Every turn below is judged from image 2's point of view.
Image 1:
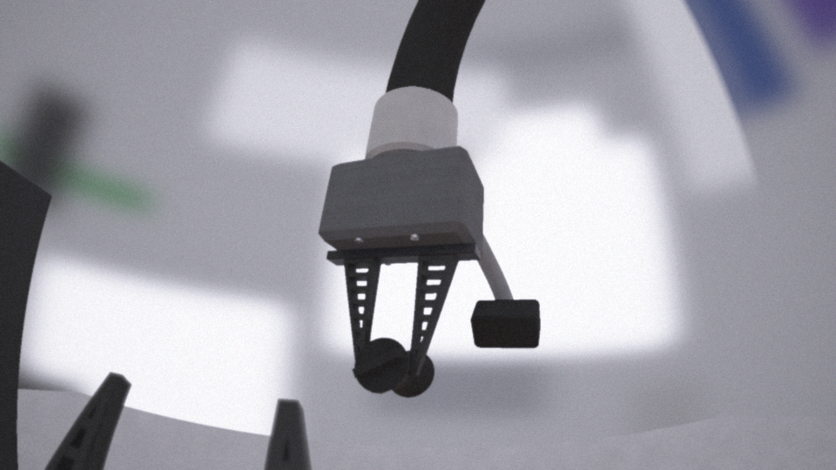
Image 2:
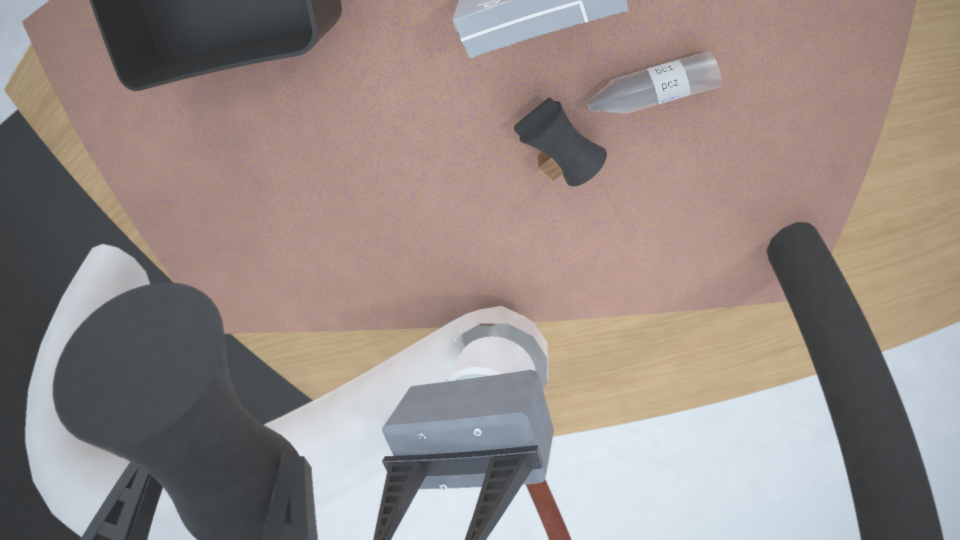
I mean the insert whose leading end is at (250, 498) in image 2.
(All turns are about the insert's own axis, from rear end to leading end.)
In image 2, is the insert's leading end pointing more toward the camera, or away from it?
Away

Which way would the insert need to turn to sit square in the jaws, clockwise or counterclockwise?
Counterclockwise
